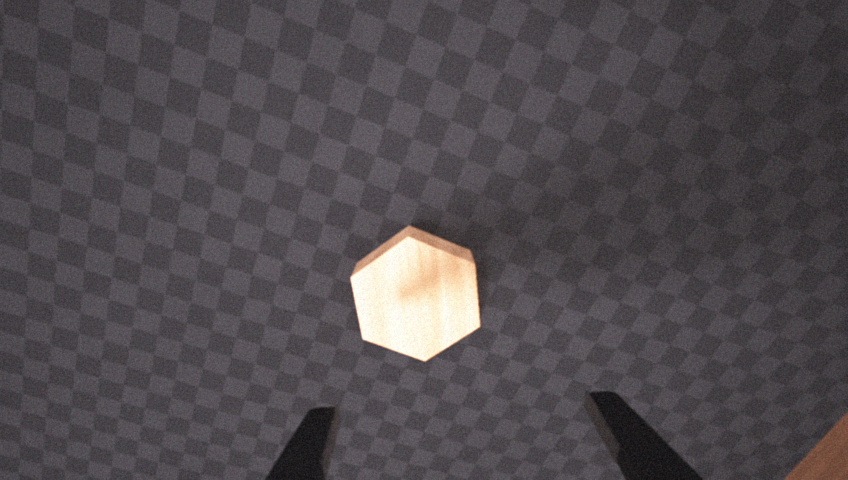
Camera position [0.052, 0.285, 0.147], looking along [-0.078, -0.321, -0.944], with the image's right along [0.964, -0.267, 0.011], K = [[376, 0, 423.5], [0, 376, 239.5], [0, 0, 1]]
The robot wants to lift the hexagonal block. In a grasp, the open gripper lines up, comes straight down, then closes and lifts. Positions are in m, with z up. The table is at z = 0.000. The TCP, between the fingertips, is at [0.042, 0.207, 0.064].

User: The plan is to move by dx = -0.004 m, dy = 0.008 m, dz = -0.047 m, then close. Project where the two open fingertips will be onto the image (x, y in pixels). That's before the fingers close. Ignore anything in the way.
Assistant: [347, 308] and [521, 298]

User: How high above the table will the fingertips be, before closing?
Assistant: 0.017 m

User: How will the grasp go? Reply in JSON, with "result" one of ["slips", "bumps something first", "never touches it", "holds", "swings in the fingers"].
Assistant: {"result": "never touches it"}

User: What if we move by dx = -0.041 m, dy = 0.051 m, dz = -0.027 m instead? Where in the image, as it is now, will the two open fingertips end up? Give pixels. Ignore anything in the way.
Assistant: [178, 250] and [395, 236]

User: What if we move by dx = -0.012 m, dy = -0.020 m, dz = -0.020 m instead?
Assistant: [338, 418] and [533, 407]
